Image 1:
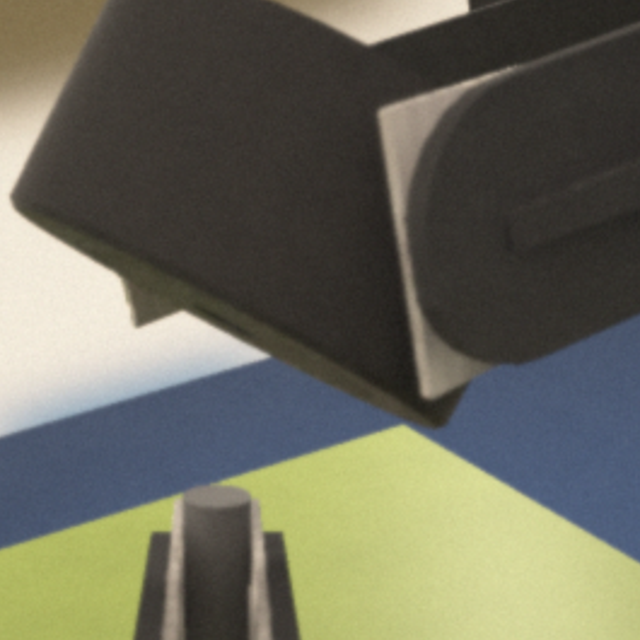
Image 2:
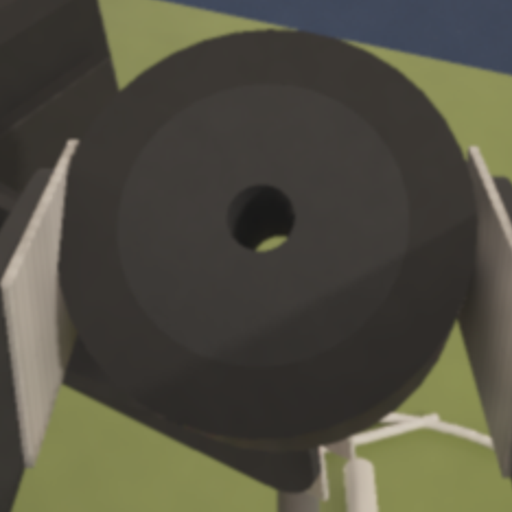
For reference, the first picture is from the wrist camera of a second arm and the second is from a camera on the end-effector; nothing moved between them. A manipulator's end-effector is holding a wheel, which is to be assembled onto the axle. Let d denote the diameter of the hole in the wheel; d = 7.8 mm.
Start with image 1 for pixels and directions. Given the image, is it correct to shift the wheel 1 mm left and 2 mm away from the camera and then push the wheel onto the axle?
Not yet. Swing the wheel's rear end 27.4 deg left and 13.3 deg towards the camera, pivoting on its leading end. Then make that move, and guide it straight on.
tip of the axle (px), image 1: [217, 495]
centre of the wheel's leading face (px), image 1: [225, 322]
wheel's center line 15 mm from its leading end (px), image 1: [296, 185]
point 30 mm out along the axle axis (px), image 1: [217, 205]
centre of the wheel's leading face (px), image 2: [280, 265]
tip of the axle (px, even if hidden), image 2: [295, 356]
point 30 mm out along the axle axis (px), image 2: [292, 204]
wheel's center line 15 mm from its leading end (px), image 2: [267, 234]
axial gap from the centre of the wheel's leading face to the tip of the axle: 19 mm
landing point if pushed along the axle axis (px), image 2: [282, 355]
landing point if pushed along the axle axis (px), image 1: [225, 501]
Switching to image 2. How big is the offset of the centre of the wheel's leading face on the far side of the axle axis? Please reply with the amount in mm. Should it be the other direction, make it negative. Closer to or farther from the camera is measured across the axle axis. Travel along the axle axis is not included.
0
